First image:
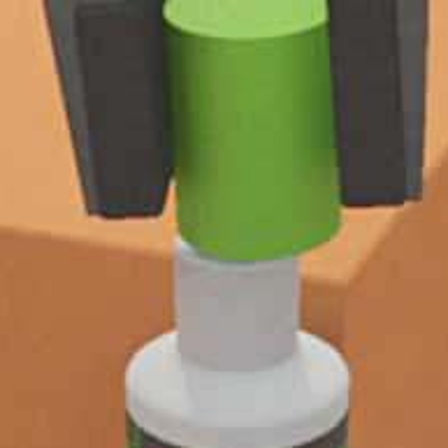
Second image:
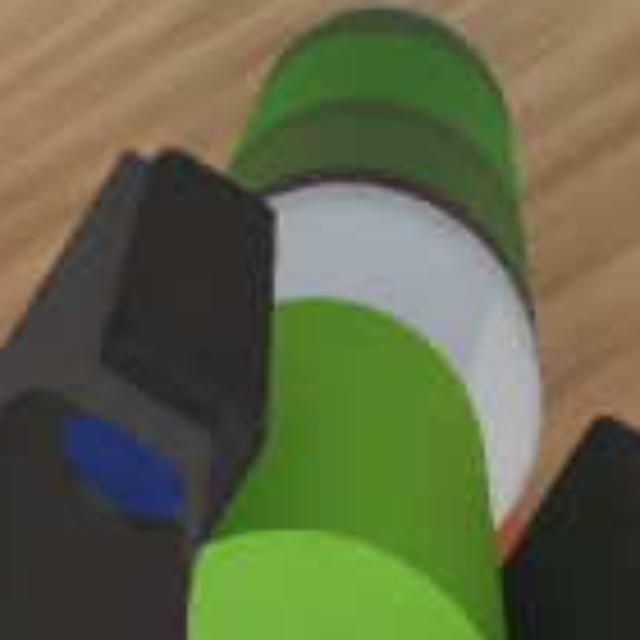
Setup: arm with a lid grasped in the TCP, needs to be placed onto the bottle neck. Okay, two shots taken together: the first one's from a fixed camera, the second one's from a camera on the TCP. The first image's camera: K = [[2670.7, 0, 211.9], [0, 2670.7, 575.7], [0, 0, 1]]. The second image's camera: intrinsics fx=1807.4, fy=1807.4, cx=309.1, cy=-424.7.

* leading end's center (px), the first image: (259, 225)
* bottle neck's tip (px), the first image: (237, 241)
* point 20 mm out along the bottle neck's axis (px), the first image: (237, 82)
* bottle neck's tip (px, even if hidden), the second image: (327, 520)
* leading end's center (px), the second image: (317, 465)
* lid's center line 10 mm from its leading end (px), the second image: (309, 556)
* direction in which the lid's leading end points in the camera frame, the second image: [0.04, 0.02, 1.00]
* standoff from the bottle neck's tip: 0.40 cm
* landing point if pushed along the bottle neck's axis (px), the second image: (322, 434)
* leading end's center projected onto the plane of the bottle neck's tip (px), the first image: (259, 257)
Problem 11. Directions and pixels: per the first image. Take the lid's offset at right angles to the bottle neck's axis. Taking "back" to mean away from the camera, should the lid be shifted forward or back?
back
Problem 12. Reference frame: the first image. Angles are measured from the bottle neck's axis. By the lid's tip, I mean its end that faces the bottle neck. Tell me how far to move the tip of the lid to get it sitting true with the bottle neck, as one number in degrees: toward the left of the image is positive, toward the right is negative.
2°
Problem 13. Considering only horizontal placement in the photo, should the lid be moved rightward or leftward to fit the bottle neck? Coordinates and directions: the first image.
It should be moved leftward.
